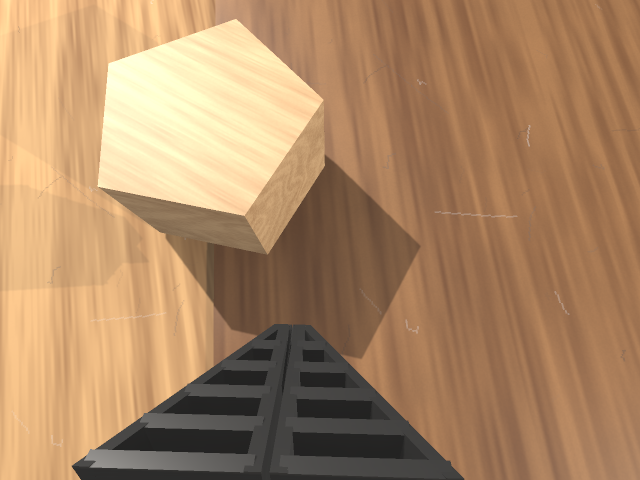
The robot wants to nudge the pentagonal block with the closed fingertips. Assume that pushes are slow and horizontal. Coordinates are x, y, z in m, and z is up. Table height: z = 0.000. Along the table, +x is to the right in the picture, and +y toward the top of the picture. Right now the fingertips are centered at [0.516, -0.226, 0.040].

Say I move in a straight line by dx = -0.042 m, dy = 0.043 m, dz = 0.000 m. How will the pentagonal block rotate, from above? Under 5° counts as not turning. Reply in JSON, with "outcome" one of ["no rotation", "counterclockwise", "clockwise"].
{"outcome": "clockwise"}

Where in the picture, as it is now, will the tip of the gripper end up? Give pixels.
[165, 195]
